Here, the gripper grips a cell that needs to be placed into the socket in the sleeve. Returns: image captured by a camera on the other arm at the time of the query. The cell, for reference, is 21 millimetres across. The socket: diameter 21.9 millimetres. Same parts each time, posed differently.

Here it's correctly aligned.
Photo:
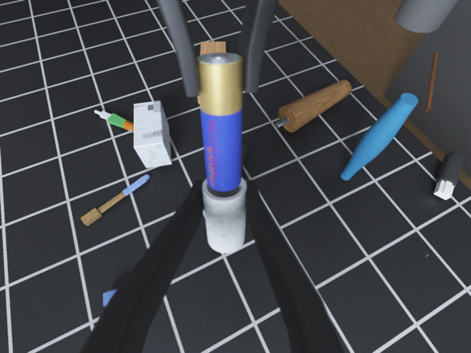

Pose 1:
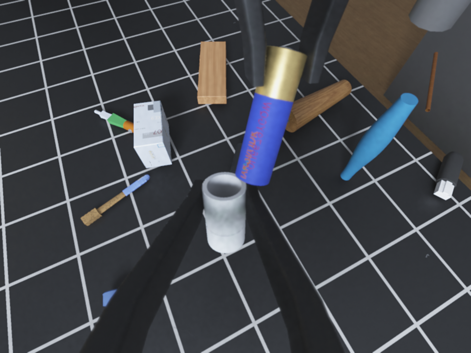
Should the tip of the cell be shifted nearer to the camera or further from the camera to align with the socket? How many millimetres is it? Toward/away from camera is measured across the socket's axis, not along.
2.0 mm further

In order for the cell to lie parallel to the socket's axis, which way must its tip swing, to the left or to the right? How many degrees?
12 deg right

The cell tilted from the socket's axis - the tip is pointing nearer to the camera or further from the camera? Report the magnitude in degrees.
17 deg nearer

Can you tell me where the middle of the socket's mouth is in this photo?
(224, 185)

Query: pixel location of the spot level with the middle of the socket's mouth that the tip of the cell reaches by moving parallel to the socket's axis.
(251, 187)

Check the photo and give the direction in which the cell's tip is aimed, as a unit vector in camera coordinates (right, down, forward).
[-0.22, 0.90, 0.37]

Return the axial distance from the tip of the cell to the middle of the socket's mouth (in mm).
7.8
